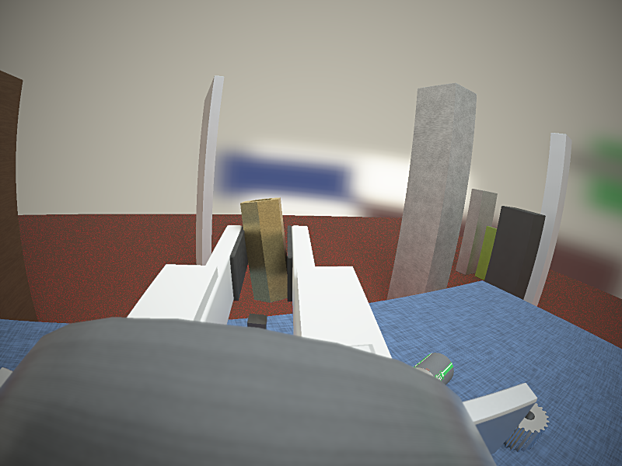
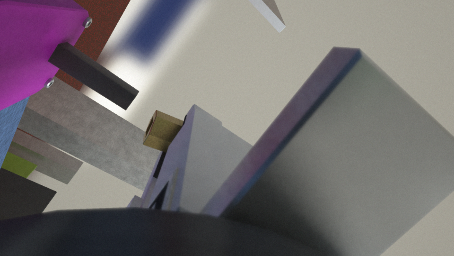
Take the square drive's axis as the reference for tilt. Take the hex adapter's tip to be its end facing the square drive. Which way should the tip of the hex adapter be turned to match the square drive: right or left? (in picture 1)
Left

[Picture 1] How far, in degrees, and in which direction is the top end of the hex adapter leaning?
10.9° to the left

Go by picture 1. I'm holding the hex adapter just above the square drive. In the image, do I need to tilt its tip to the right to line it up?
No

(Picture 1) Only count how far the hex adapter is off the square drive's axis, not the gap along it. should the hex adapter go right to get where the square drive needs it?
no

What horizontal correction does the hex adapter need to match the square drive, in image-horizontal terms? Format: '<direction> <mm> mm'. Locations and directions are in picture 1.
left 7.3 mm

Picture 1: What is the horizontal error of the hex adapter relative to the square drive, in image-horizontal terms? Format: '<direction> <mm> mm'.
right 7.3 mm

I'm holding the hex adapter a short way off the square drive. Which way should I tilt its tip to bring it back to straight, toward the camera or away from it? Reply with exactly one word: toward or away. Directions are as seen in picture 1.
away

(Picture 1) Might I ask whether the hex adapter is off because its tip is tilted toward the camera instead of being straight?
Yes

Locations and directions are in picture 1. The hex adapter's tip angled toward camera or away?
toward
